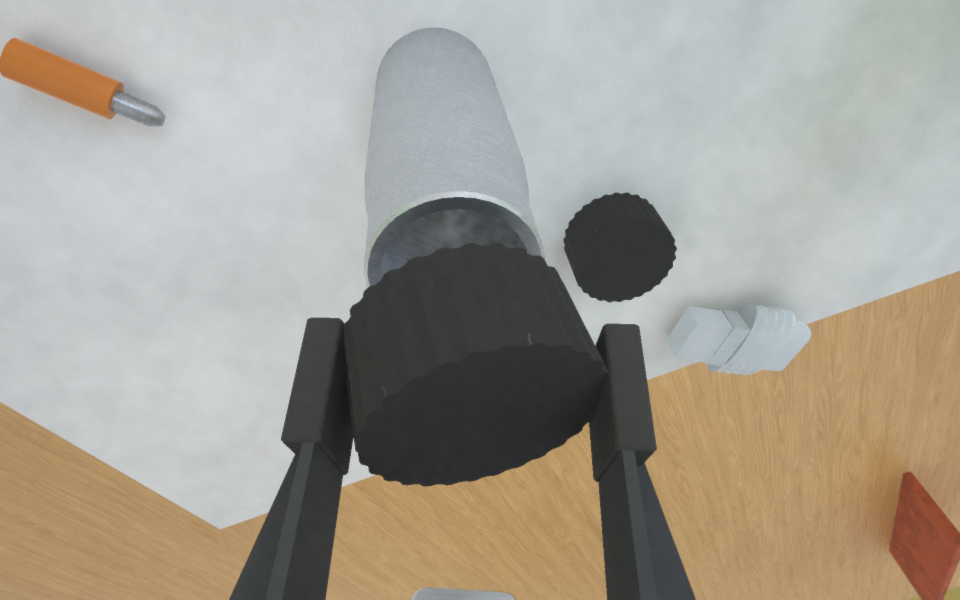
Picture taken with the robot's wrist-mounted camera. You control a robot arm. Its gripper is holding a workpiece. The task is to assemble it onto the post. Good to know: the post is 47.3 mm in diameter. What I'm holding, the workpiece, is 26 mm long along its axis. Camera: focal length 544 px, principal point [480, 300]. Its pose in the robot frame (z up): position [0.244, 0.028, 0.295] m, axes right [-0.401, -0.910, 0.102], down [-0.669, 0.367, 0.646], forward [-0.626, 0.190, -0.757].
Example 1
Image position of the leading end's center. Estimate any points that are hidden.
[457, 328]
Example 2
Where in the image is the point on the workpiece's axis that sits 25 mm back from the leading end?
[486, 419]
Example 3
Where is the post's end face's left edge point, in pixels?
[369, 283]
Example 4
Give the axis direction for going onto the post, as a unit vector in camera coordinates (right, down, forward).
[-0.10, -0.65, 0.76]
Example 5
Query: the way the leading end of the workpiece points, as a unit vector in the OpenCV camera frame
[-0.26, -0.73, 0.63]
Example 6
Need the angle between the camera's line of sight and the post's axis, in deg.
38 degrees
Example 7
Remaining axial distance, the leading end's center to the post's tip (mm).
18 mm
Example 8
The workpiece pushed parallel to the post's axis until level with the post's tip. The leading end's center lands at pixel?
[453, 281]
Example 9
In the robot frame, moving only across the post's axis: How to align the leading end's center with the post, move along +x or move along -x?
+x
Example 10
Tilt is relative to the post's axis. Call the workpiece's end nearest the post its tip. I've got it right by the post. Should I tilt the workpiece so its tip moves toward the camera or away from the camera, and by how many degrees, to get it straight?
Tip away from the camera, 9°
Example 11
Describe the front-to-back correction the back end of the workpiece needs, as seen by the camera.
Leaning toward the camera
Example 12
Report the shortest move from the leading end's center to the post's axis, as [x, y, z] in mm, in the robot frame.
[1.9, -1.8, 0.0]
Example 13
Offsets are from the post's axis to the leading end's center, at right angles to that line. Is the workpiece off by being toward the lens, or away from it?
Away from the lens, 2 mm.
